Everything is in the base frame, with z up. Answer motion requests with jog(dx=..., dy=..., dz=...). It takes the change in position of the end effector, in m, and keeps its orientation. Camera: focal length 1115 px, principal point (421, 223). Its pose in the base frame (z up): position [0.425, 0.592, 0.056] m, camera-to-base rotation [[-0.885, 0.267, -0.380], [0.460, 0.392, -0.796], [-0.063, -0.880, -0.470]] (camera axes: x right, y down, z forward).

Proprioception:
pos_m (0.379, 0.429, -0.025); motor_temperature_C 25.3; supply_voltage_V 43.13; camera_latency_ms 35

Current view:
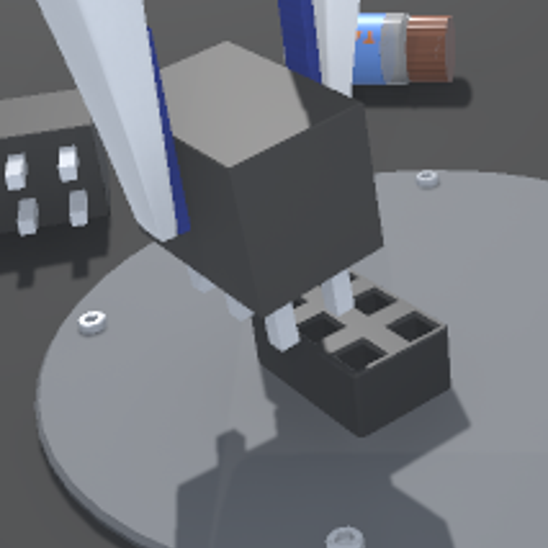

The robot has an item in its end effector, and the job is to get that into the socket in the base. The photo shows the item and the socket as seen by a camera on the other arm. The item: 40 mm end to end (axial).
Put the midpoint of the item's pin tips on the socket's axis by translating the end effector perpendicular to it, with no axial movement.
jog(dx=-0.013, dy=0.002, dz=0.000)
